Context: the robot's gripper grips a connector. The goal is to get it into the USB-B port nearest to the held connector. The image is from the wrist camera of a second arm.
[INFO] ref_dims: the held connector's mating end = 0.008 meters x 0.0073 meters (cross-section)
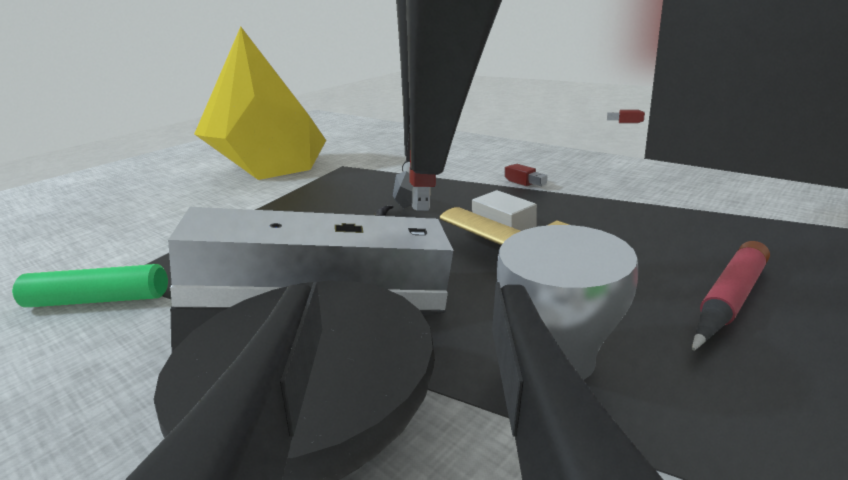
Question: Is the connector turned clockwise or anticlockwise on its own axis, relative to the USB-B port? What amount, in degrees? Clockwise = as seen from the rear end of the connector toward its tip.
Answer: Unclear from this view: somewhere between 14° clockwise and 15° anticlockwise. I'd look again from closer, or from another side.

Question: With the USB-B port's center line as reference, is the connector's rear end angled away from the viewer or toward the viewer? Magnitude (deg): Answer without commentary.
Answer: 8° away

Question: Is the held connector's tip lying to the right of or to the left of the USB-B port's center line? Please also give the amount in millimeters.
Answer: 0.2 mm right

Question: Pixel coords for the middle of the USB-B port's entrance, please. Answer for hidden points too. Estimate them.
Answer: [418, 231]

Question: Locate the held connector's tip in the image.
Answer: [421, 208]

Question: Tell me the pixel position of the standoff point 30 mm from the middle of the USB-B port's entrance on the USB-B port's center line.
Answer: [425, 173]

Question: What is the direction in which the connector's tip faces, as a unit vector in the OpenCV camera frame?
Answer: [-0.04, 0.96, 0.27]

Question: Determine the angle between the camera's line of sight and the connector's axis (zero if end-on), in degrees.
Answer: 77

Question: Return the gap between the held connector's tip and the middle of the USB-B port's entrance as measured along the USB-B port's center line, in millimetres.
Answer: 11.1

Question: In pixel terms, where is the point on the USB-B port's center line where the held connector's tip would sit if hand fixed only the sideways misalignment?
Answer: [420, 211]

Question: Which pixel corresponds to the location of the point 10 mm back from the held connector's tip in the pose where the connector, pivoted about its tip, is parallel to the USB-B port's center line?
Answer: [423, 189]

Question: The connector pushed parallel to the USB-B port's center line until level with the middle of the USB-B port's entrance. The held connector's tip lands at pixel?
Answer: [418, 229]
